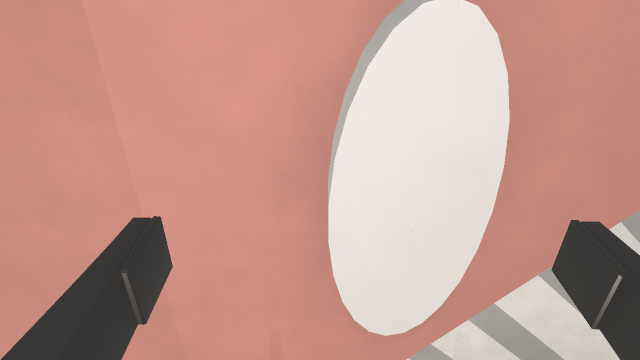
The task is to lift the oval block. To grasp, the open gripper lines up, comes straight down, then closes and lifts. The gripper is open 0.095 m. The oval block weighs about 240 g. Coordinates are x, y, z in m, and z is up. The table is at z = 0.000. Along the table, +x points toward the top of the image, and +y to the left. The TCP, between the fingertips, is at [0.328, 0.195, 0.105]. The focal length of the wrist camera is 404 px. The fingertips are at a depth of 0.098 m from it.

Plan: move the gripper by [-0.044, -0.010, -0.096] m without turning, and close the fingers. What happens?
A finger hits the oval block on the way in.
